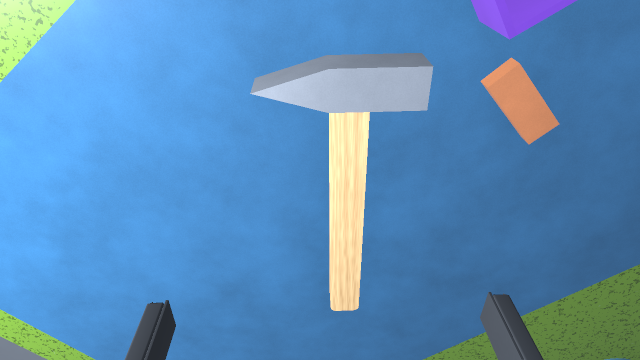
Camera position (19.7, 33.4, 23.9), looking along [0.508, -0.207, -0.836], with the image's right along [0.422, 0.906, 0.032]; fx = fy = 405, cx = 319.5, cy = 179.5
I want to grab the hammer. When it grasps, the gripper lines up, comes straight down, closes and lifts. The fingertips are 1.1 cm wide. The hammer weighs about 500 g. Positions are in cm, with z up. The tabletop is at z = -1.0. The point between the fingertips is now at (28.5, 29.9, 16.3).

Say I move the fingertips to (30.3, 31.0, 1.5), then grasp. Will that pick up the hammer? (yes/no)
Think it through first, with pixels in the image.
Open fingertips: (271, 124) and (417, 122)
Their height above the table: 2.5 cm
Way in: clear.
Between the pads: nothing. They close 0.2 cm to the side of it.
Answer: no

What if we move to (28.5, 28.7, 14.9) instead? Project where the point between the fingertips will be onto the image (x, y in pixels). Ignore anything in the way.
(293, 285)
